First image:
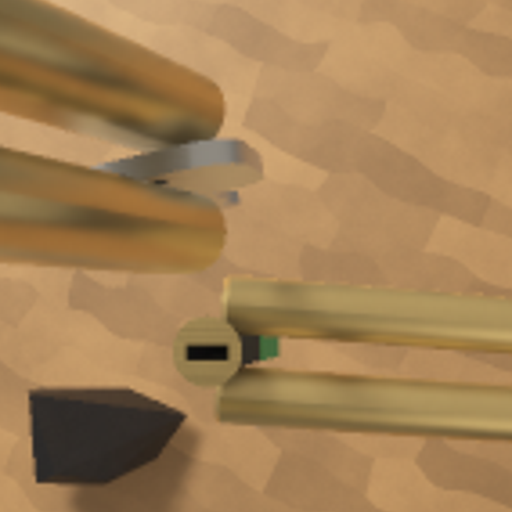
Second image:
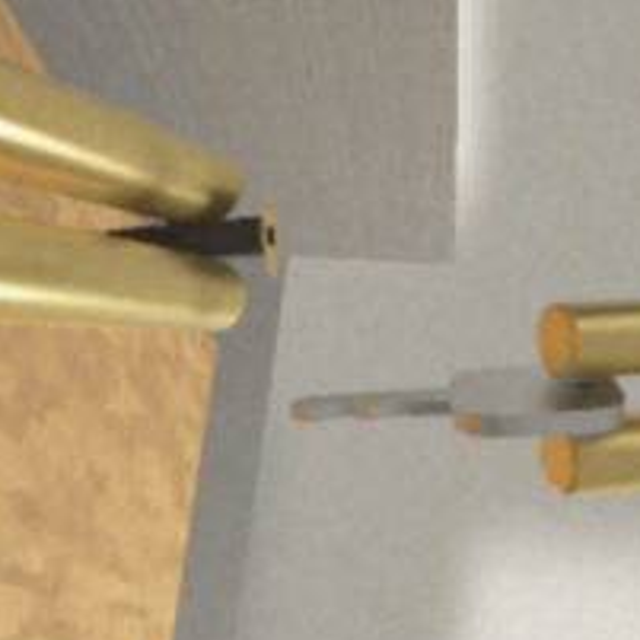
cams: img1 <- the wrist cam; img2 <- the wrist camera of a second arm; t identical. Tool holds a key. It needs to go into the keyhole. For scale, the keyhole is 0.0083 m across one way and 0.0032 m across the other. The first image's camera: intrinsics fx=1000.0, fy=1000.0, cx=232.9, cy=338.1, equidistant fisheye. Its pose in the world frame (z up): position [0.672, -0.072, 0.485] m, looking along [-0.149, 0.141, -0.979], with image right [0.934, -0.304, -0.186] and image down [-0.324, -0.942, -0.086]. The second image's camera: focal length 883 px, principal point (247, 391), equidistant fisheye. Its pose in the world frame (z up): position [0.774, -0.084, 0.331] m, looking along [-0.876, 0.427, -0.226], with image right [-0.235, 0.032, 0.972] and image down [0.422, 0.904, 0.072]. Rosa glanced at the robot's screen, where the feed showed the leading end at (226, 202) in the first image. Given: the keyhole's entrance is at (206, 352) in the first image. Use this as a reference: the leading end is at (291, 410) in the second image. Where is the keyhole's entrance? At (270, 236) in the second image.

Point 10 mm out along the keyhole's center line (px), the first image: (194, 353)
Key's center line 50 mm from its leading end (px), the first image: (145, 167)
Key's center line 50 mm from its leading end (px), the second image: (607, 393)
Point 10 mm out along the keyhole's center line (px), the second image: (331, 232)
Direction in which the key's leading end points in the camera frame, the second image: [-0.98, 0.05, 0.21]
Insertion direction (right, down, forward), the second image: [-0.97, 0.04, 0.22]
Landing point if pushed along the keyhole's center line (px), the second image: (275, 410)
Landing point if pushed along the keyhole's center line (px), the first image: (228, 204)
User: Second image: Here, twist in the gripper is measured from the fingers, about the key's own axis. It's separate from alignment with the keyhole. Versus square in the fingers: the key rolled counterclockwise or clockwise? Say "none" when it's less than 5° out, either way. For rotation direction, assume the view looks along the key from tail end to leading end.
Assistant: Counterclockwise
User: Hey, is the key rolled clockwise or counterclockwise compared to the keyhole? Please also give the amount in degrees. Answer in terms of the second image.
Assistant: Counterclockwise, 9.9°
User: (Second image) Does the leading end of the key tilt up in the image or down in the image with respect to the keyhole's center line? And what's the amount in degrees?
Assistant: Down, 0.8°
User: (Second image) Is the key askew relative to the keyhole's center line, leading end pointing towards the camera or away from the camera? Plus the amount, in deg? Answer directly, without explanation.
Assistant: Towards, 0.7°
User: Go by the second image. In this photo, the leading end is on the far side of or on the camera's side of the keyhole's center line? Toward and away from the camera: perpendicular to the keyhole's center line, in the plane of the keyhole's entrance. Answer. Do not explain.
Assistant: Camera's side
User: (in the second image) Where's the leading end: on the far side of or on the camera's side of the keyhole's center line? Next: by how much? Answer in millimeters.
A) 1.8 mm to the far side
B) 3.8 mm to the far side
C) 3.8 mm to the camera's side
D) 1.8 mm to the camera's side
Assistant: C
